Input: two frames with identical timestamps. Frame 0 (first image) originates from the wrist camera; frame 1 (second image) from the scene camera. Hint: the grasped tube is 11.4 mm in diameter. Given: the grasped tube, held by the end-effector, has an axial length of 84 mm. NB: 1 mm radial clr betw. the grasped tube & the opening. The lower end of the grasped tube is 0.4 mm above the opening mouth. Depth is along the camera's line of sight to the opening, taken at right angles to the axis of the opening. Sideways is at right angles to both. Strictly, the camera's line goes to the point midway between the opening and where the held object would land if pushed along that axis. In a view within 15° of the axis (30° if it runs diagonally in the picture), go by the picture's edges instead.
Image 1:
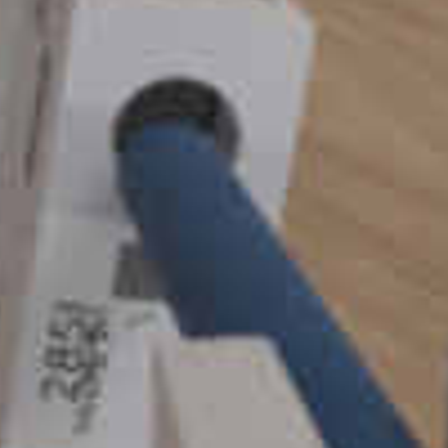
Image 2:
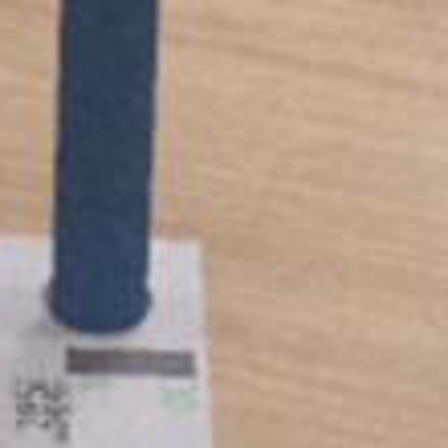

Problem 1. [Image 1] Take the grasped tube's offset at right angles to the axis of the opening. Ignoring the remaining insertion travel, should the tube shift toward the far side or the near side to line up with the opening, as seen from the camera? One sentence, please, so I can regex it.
It should shift toward the near side.

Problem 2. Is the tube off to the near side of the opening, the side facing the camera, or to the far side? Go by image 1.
far
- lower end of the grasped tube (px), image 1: (170, 177)
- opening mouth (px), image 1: (176, 140)
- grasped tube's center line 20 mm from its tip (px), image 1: (206, 241)
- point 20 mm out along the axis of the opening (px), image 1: (213, 208)
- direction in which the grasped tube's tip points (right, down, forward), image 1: [-0.02, -0.14, 0.99]
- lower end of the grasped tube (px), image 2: (98, 311)
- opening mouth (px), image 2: (97, 297)
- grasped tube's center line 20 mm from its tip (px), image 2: (104, 154)
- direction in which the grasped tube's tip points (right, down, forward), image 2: [-0.04, 0.85, 0.52]
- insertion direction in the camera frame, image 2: [-0.05, 0.83, 0.55]
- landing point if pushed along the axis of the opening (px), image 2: (98, 314)
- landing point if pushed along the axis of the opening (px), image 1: (170, 176)

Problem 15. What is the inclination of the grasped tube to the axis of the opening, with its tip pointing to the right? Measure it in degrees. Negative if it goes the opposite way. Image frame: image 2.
1
